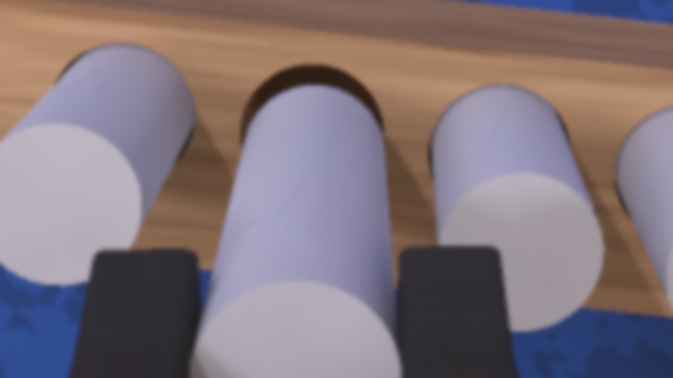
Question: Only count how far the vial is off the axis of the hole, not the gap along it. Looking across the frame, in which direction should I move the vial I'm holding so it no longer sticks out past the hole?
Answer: To the left.

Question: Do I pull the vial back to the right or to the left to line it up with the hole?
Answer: left

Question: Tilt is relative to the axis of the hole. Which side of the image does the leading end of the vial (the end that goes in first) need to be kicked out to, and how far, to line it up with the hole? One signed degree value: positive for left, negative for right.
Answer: -2.1°

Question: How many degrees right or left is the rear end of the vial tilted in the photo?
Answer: 2.1° right.

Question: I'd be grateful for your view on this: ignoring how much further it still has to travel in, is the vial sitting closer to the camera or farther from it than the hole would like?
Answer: farther

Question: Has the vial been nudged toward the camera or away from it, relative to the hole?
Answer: Away from it
